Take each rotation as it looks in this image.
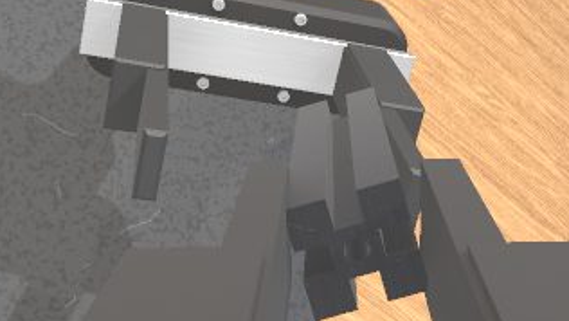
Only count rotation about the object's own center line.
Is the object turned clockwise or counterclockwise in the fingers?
Counterclockwise
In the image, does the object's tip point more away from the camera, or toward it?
Away
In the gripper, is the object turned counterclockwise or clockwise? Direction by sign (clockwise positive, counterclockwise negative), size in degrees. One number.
-15
